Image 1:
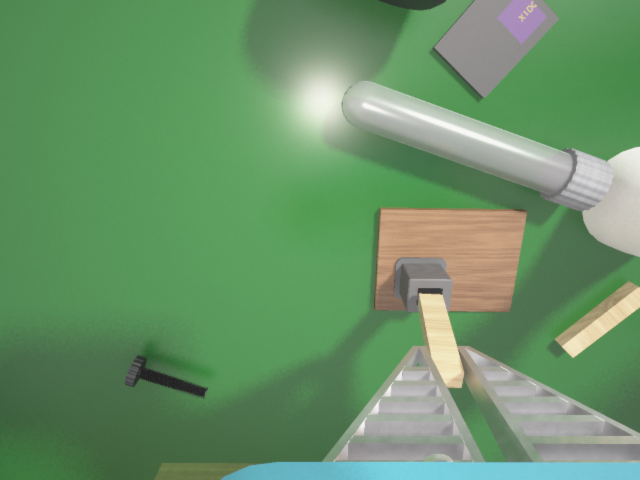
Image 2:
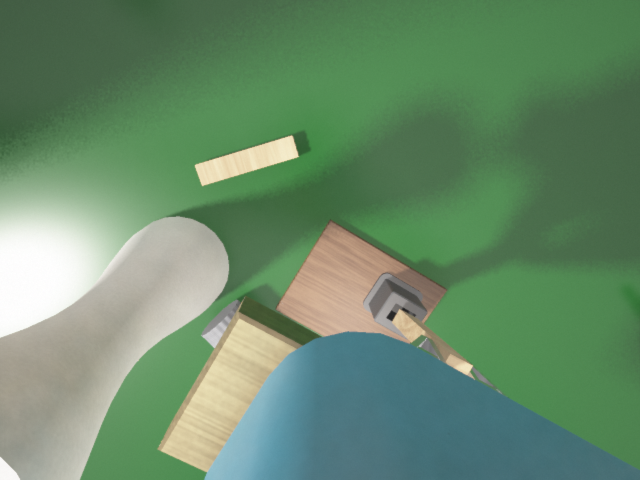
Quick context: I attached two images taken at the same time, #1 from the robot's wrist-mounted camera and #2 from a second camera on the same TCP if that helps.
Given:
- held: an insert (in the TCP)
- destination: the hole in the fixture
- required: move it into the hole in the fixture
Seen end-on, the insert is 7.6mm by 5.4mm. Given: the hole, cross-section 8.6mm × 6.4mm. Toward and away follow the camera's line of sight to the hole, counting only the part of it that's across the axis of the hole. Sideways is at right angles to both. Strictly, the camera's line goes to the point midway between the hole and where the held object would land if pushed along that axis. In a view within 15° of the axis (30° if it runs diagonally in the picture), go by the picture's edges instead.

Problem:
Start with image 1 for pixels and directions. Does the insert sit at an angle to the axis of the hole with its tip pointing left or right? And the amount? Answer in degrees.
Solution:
8.8° right
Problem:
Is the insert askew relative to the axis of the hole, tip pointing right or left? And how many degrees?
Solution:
8.8° right
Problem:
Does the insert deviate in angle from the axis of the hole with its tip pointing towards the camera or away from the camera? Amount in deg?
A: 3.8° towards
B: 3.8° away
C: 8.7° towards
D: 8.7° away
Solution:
A
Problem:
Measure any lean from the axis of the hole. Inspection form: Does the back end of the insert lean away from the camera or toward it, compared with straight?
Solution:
The back end leans 3.8° away from the camera.
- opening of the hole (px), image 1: [429, 296]
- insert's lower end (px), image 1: [429, 300]
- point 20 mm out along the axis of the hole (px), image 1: [446, 326]
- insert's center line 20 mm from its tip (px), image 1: [438, 339]
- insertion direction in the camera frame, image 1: [0.00, -0.31, 0.95]
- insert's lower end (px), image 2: [404, 320]
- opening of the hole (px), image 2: [401, 316]
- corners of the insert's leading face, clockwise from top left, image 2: [399, 308], [417, 318], [409, 331], [391, 322]
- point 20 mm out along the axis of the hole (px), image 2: [415, 343]
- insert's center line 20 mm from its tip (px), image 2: [430, 344]
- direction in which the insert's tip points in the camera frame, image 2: [-0.18, -0.15, 0.97]
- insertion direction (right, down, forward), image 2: [-0.03, -0.22, 0.98]
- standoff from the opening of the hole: 3 mm
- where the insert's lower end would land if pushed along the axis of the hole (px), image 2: [402, 316]
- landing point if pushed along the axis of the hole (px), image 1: [427, 296]
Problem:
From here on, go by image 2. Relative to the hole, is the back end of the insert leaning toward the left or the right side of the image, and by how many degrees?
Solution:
Toward the right side, 9.6 degrees
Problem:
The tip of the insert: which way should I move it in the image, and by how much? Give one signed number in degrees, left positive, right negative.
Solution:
-9.6°
